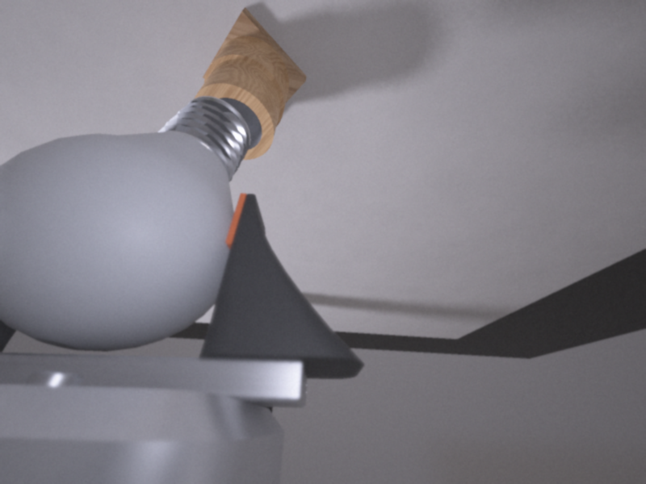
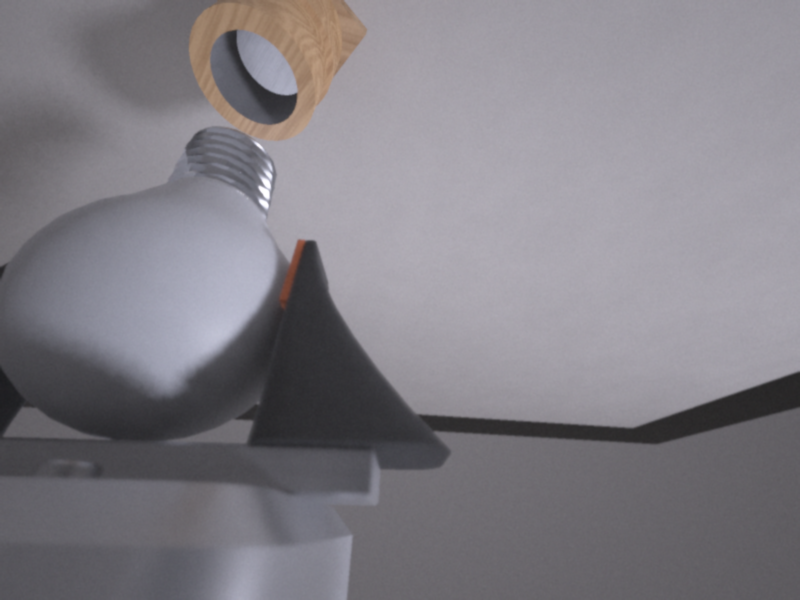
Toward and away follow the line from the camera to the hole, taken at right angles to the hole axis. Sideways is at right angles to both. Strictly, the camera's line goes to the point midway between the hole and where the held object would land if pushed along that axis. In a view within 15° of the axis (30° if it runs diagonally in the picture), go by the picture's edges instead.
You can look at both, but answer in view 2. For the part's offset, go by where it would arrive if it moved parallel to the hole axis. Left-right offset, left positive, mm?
-7 mm

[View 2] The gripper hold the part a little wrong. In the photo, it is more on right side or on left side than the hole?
Right side

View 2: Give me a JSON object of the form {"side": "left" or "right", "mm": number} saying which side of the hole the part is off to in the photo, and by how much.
{"side": "right", "mm": 7}

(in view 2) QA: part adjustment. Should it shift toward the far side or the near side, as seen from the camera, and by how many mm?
Near side, 13 mm

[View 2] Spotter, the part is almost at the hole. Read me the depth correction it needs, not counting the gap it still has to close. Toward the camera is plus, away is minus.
+13 mm

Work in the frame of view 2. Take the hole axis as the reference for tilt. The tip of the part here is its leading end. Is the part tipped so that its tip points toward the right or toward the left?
Its tip points toward the left.
